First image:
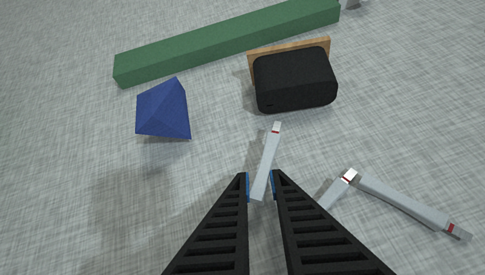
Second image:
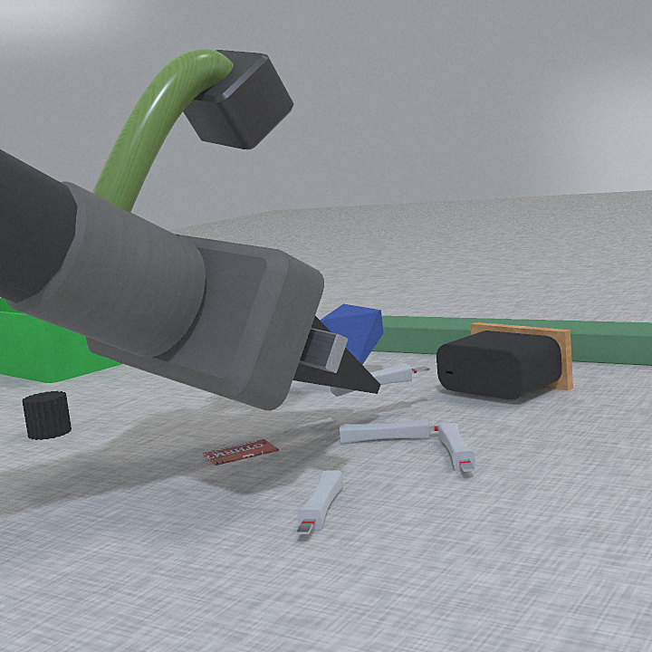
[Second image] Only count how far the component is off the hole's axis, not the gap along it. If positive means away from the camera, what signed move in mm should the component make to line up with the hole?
+5.2 mm

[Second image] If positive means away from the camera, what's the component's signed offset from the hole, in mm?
-5.2 mm

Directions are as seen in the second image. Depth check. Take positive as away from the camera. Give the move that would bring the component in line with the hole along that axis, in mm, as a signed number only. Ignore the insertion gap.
+5.2

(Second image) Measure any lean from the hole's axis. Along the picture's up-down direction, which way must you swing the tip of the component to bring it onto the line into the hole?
Upward

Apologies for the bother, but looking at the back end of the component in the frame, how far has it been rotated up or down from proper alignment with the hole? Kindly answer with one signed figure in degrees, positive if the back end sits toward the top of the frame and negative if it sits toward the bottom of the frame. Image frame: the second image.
+7.3°

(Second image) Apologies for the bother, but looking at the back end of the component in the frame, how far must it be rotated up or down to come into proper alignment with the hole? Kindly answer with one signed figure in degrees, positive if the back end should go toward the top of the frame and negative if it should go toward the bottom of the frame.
-7.3°

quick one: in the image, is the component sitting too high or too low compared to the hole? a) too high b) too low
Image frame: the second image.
a

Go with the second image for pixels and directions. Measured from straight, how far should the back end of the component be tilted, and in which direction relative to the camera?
19.3°, toward the camera

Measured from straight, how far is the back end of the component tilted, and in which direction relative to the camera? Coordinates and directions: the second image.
19.3°, away from the camera

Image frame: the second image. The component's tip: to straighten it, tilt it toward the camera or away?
Away, by 19.3°.
